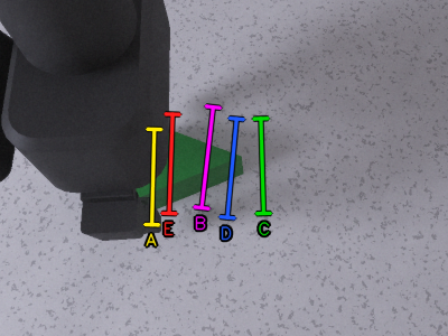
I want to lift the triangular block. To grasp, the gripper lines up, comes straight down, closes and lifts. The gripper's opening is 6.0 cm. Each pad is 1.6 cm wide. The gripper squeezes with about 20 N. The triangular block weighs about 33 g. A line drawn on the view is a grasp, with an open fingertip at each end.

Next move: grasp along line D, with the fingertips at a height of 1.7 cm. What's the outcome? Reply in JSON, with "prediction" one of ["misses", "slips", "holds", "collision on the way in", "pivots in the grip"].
{"prediction": "holds"}
